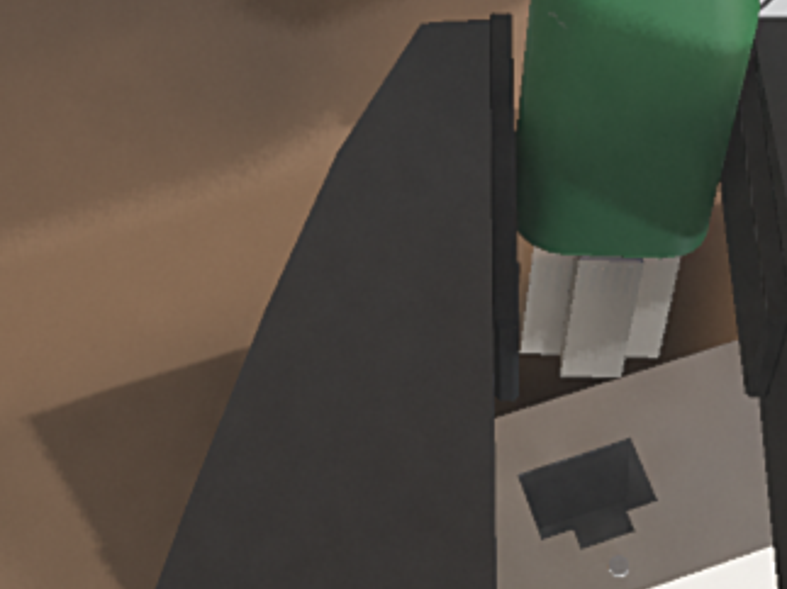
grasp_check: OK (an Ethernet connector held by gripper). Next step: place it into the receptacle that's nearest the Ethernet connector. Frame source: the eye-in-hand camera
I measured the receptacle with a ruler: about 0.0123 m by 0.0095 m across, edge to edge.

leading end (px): [586, 325]
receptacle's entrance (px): [586, 487]
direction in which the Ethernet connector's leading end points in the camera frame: [-0.06, 0.74, 0.67]
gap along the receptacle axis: 30.2 mm
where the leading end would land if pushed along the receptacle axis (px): [584, 480]
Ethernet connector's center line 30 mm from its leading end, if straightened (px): [589, 106]
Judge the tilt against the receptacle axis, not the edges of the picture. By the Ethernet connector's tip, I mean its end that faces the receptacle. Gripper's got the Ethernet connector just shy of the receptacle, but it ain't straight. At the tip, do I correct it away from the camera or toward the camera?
Away
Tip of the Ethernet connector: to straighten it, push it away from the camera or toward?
Away
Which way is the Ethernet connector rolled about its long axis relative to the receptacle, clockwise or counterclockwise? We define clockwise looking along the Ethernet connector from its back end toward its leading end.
clockwise
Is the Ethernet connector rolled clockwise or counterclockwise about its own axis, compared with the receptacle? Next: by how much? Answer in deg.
clockwise, 18°
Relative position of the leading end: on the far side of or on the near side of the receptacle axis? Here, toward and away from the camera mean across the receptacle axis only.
far side
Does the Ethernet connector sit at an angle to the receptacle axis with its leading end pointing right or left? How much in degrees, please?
left, 6°
